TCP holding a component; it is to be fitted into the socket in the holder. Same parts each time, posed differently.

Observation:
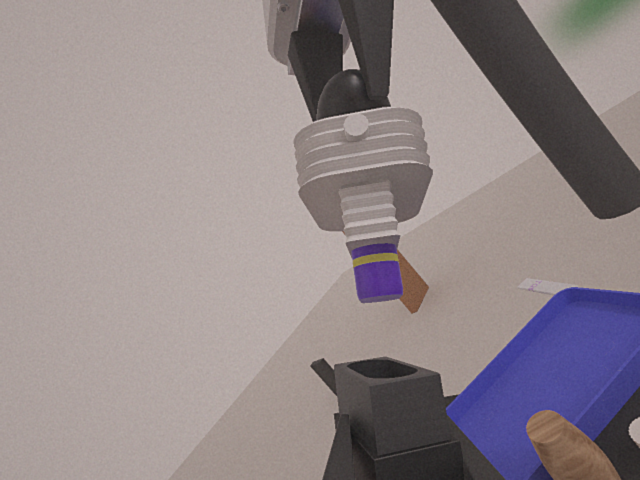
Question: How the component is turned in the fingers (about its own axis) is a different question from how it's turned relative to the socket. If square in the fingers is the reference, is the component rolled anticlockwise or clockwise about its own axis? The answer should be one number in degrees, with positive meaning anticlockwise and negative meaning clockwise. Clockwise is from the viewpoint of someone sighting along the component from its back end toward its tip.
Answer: -21

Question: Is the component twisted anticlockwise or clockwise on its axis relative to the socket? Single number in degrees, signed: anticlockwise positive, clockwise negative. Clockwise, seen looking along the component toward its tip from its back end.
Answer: -21

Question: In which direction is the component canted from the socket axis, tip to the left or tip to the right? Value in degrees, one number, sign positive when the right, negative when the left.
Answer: 1

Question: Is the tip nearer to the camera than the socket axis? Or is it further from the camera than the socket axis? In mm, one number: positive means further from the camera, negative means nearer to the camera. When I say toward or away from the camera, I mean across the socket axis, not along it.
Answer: 3.7

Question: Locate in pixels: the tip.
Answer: [380, 299]

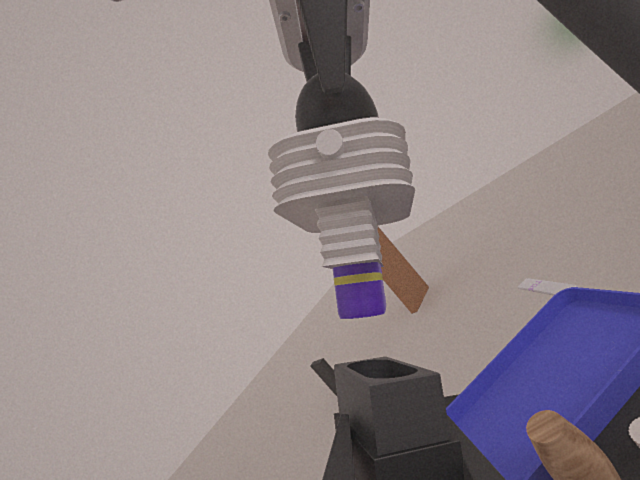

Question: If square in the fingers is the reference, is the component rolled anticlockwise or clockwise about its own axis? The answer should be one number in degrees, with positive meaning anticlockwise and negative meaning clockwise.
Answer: -8

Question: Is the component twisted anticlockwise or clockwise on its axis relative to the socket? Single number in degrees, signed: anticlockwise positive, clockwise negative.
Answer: -24

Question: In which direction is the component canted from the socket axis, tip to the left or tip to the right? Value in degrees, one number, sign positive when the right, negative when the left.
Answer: 0

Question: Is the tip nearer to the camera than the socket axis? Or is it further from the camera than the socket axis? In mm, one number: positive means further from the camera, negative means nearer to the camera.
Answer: 1.5

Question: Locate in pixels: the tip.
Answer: [364, 313]
